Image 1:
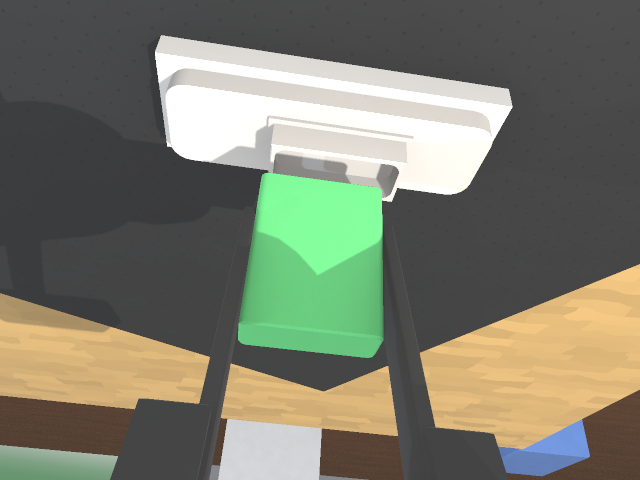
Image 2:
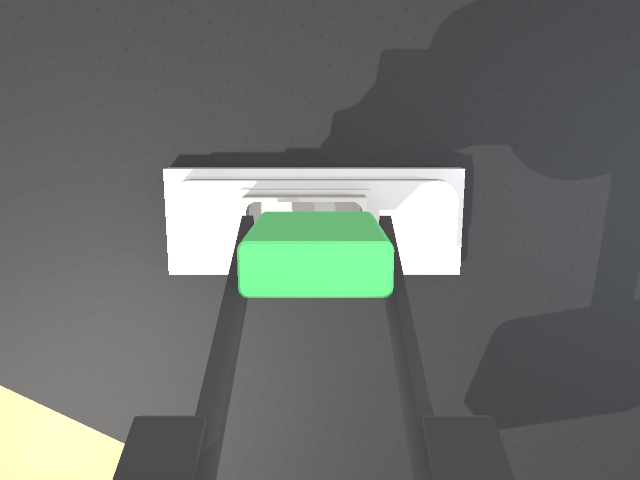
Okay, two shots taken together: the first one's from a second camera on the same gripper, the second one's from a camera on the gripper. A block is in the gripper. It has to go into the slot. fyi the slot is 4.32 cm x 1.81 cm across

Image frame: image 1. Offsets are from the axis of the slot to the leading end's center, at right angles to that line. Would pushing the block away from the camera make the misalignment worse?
No
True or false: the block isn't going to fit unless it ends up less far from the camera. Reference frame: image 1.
False
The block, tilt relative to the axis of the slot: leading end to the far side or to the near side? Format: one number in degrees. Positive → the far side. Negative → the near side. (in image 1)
0
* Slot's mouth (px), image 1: x=334, y=175
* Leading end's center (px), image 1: x=320, y=193
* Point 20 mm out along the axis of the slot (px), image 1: x=332, y=221
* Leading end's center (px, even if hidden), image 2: x=316, y=232
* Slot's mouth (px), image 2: x=304, y=226
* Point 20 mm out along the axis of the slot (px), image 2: x=302, y=235
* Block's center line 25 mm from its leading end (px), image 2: x=316, y=246
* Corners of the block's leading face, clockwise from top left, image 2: x=261, y=213, x=372, y=213, x=371, y=251, x=262, y=251
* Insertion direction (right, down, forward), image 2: [0.00, -0.19, 0.98]
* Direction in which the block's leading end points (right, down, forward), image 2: [0.00, -0.19, 0.98]
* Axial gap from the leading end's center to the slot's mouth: 9.5 mm
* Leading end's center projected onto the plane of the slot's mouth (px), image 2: x=317, y=227
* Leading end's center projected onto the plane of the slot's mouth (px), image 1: x=321, y=172
